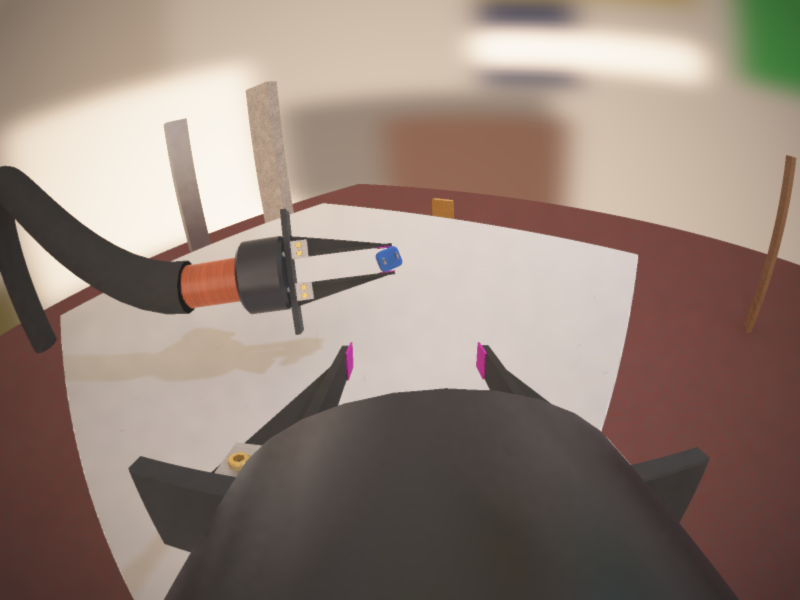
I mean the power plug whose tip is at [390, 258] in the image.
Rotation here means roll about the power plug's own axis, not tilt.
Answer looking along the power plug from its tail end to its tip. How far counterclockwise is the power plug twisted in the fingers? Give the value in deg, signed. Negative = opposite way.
-16
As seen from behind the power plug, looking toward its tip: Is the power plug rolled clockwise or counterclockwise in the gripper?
clockwise
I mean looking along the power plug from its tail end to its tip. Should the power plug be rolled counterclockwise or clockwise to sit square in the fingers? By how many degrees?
counterclockwise, 16 degrees
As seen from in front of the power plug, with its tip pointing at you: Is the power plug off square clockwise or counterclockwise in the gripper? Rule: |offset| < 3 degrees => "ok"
counterclockwise
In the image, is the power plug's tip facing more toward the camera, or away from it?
toward
